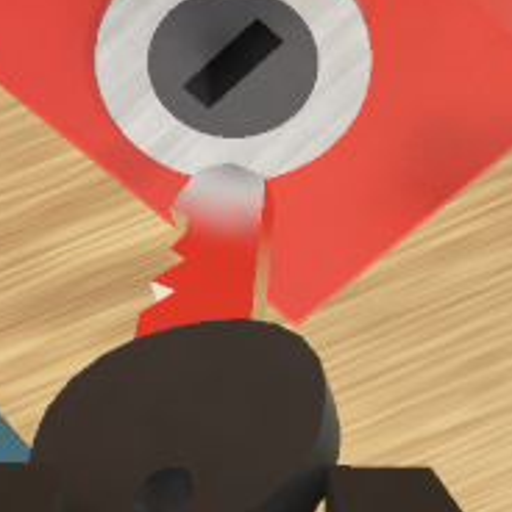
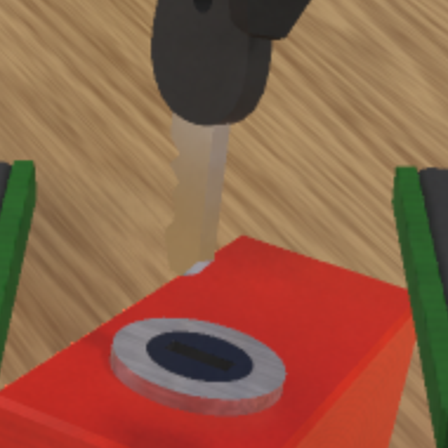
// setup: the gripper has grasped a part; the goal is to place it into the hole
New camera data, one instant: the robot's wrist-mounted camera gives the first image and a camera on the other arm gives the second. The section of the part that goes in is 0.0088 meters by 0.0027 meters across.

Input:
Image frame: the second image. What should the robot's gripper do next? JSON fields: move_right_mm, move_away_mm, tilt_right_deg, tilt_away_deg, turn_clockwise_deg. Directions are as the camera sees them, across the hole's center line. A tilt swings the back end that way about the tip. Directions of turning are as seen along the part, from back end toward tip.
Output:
{"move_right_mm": 4.4, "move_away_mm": 1.0, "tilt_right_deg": 5, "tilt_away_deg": -2, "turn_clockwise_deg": -29}
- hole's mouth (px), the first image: (232, 63)
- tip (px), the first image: (219, 178)
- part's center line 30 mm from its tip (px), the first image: (184, 439)
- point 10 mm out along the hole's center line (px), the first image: (231, 120)
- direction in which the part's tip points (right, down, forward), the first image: [0.10, -0.48, 0.87]
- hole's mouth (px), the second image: (199, 356)
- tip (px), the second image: (183, 271)
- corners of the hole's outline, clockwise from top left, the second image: (163, 348), (174, 341), (235, 363), (226, 371)
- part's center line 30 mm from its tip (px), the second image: (208, 47)
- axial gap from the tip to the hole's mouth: 12 mm
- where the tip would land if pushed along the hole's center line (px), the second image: (167, 352)
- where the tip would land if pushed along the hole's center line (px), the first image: (222, 108)
